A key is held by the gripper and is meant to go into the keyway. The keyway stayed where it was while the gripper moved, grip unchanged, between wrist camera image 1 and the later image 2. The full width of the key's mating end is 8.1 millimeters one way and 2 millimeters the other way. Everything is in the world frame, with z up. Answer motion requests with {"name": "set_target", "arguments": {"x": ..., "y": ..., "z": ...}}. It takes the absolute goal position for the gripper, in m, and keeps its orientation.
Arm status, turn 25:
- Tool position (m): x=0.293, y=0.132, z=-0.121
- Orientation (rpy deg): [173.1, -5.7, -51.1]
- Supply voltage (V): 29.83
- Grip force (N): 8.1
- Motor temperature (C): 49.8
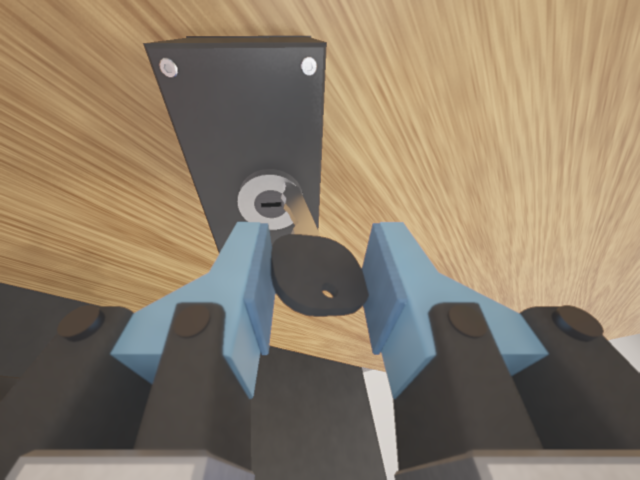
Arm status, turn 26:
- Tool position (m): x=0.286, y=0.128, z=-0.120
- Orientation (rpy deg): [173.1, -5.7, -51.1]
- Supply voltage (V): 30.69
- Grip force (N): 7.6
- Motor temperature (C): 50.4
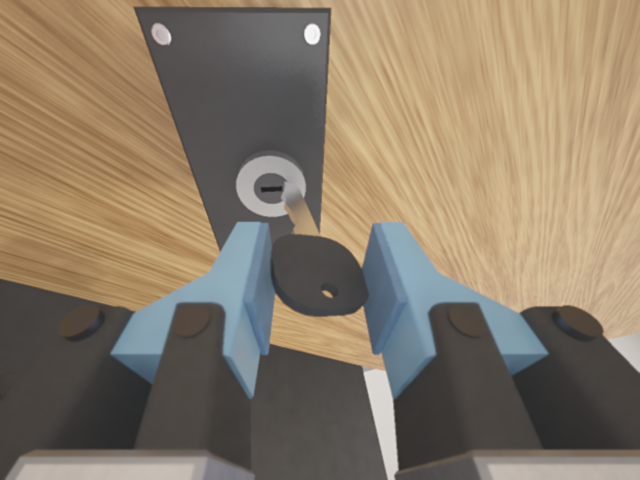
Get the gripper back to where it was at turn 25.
{"name": "set_target", "arguments": {"x": 0.293, "y": 0.132, "z": -0.121}}

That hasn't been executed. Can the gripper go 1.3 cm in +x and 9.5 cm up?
{"name": "set_target", "arguments": {"x": 0.299, "y": 0.128, "z": -0.025}}
